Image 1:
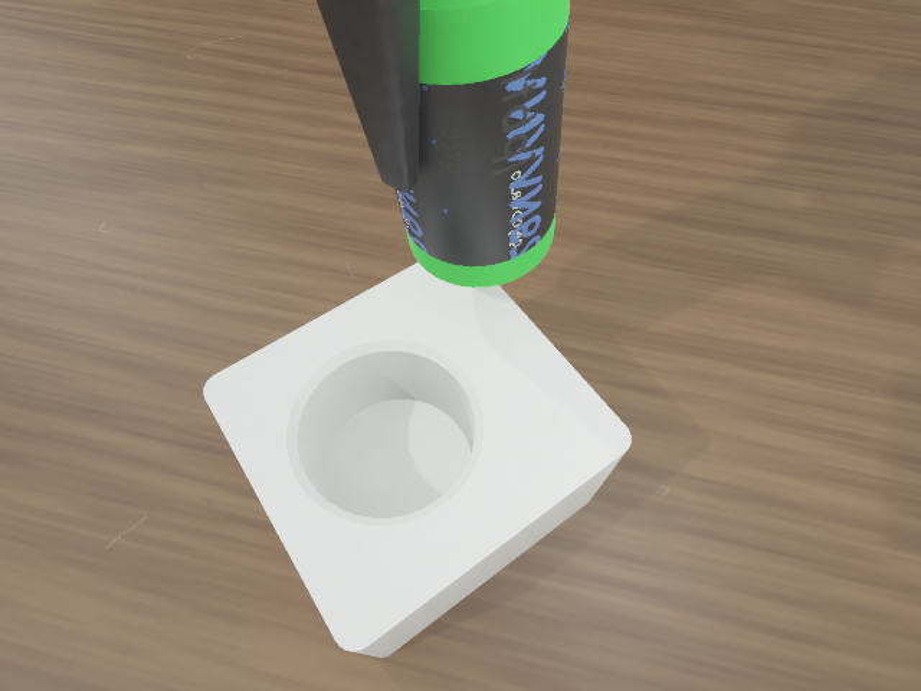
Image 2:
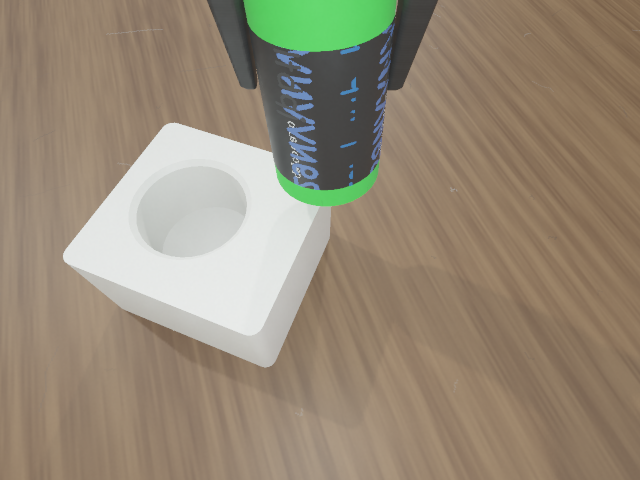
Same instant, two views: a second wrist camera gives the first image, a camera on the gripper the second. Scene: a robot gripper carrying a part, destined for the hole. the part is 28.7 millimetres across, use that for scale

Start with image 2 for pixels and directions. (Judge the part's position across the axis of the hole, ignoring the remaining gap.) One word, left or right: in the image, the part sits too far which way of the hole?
right
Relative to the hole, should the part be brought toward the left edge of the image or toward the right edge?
It should be brought toward the left edge.
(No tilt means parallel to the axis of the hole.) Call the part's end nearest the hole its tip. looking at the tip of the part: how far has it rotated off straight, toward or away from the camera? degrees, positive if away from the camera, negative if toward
-5°
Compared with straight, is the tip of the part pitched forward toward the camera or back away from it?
The tip is pitched forward toward the camera.
